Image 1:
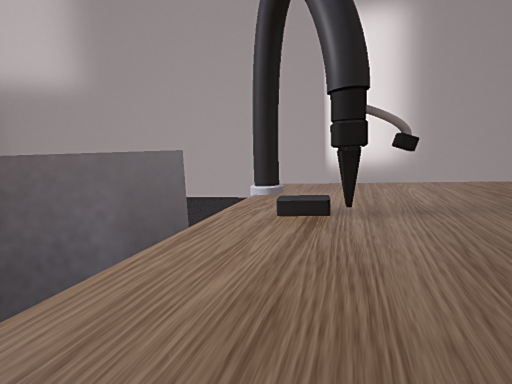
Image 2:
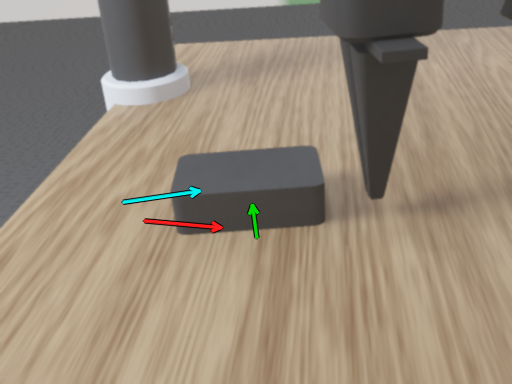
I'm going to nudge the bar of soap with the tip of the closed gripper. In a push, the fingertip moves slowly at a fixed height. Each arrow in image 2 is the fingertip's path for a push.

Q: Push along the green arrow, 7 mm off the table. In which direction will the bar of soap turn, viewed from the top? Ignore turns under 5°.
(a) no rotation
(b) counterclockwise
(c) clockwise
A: a

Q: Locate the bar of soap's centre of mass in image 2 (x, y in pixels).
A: (249, 187)
